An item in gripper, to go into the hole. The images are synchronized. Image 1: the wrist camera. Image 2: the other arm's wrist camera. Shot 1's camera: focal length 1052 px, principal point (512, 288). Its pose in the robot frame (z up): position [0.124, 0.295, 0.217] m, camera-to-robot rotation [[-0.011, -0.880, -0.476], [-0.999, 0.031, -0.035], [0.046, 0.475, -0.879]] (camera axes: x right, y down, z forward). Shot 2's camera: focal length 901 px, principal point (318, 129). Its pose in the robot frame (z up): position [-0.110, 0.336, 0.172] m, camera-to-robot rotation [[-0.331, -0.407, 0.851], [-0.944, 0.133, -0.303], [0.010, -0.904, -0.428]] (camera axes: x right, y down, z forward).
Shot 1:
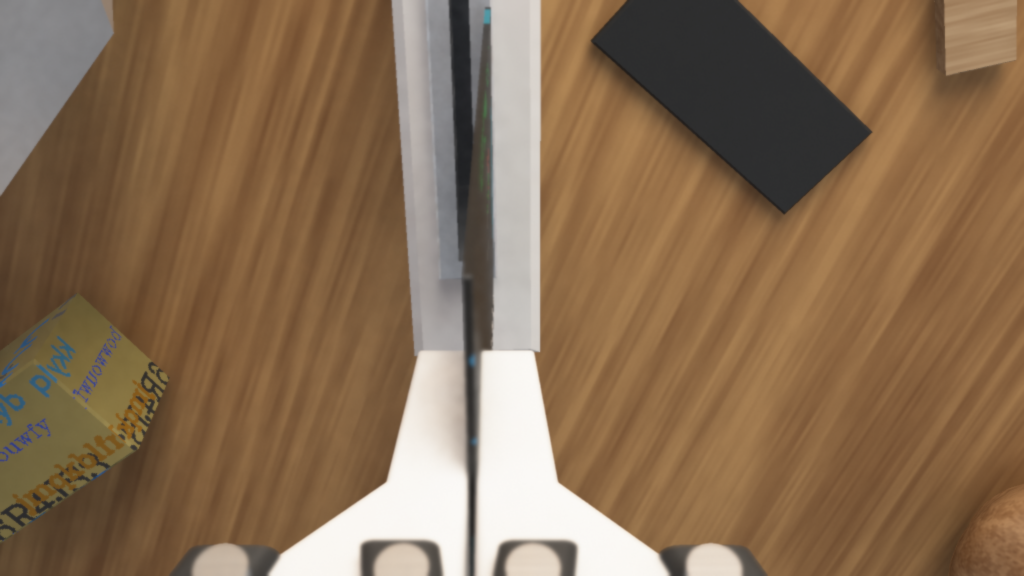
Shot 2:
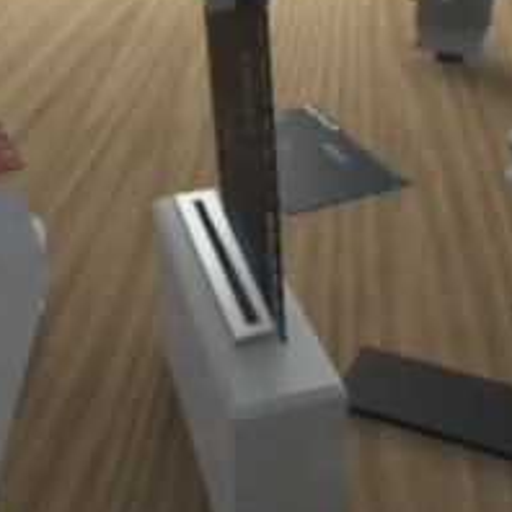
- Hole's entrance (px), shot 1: (462, 107)
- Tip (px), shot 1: (489, 169)
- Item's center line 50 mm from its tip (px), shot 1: (482, 326)
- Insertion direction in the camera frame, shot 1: [-0.05, -0.47, 0.88]
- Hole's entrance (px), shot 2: (222, 254)
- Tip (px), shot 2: (250, 270)
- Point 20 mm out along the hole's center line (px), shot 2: (218, 180)
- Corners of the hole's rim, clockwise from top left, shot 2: (190, 199), (202, 197), (261, 322), (246, 325)
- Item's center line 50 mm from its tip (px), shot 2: (235, 70)
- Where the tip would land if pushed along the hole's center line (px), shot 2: (250, 275)
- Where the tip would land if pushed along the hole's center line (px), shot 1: (489, 166)

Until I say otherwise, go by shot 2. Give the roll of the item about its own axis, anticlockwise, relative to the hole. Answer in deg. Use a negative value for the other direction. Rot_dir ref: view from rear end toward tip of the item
-1

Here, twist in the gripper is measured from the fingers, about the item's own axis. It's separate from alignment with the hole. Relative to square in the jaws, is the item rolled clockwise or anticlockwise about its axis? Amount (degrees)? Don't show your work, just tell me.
0°

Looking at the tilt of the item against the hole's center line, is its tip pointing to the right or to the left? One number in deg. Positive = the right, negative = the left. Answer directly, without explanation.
2

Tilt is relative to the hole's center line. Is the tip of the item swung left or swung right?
It's swung right.

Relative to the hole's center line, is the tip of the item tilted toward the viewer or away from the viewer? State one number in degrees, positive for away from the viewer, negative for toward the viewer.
2

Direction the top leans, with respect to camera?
Toward the camera.

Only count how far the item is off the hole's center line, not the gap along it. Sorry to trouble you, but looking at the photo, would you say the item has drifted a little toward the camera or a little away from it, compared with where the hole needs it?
toward

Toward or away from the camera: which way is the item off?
Toward the camera

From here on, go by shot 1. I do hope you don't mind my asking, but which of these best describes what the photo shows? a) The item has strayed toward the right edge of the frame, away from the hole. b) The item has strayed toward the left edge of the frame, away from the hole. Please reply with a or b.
a

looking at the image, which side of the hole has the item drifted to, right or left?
right
